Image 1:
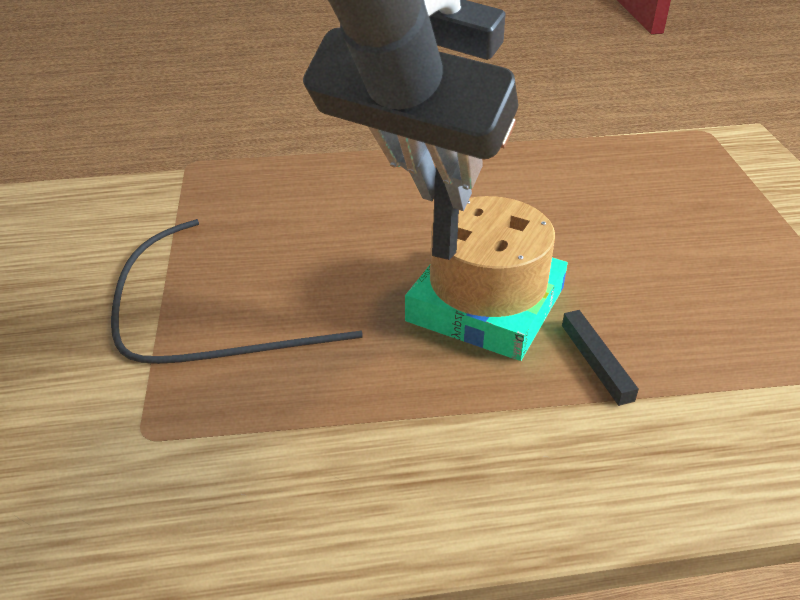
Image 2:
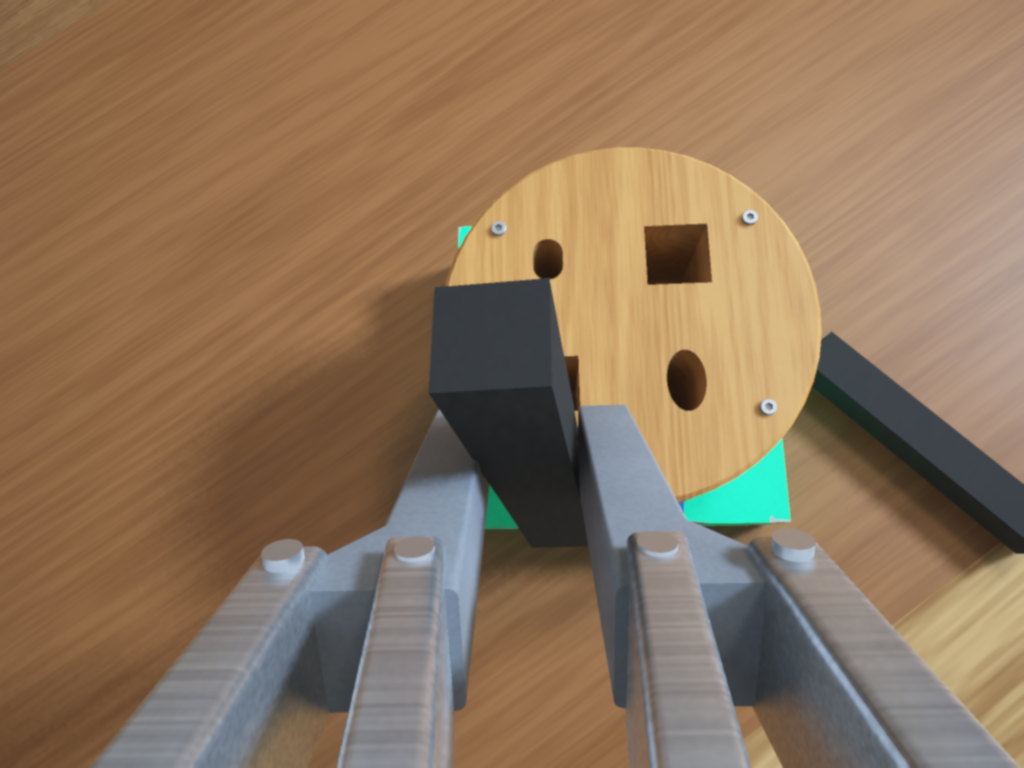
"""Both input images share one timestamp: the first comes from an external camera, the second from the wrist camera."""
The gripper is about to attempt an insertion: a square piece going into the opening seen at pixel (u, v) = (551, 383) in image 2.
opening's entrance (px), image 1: (460, 233)
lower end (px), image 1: (444, 254)
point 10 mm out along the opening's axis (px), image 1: (461, 224)
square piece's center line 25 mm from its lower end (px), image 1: (445, 225)
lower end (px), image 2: (560, 517)
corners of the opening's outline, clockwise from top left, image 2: (522, 357), (578, 355), (580, 411), (523, 412)
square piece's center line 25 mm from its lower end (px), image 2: (550, 491)
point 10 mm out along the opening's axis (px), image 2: (550, 374)
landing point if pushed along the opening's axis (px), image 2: (560, 517)
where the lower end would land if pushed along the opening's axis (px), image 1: (444, 257)

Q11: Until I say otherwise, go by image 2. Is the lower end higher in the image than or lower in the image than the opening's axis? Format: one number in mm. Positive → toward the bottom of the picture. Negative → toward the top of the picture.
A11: 35.6

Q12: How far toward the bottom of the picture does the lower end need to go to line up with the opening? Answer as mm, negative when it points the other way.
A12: -35.6

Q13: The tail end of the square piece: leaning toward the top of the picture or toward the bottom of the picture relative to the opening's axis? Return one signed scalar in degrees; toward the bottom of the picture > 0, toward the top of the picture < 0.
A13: -11

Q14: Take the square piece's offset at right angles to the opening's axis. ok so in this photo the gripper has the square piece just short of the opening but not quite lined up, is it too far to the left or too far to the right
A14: too far to the right

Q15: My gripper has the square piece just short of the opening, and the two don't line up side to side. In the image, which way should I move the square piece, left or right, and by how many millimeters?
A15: Left, 2.1 mm
